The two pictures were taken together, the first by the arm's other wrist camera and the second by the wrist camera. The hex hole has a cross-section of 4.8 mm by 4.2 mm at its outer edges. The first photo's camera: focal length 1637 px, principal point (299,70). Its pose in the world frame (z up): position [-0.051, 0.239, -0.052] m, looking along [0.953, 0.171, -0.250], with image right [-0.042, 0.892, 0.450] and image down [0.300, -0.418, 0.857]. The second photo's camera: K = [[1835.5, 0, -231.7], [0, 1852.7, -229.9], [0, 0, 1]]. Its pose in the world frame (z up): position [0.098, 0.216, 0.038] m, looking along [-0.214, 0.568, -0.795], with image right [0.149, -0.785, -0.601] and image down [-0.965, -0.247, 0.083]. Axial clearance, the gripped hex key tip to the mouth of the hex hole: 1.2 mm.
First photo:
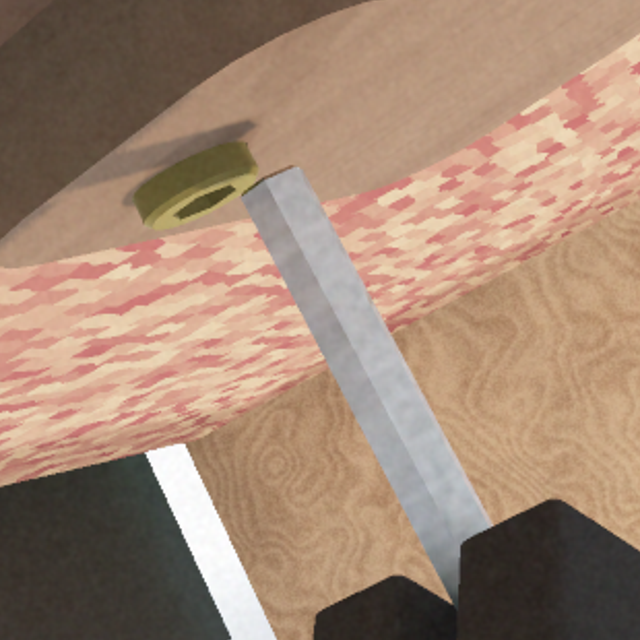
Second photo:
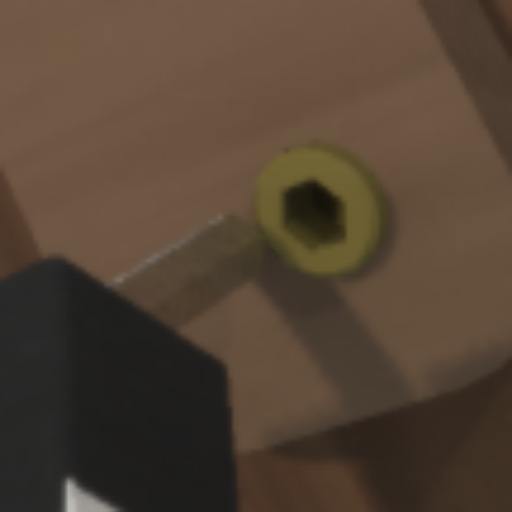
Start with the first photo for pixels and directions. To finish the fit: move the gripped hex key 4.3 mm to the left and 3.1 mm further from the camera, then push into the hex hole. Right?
No. Twist the gripped hex key 3.1° clockwise, as seen from its rear end. Then make that move, and slide it straight in.
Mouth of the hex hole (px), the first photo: (204,202)
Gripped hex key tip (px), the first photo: (269,179)
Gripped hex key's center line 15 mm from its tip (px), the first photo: (385,397)
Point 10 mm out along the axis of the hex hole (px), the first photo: (274,342)
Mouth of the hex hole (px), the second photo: (312,215)
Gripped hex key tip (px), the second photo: (236,247)
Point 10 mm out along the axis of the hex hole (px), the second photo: (251,262)
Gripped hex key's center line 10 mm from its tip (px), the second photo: (167,291)
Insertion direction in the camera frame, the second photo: [0.60, -0.08, 0.80]
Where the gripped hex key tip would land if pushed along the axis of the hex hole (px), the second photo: (243,241)
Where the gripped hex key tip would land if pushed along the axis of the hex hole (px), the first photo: (261,162)
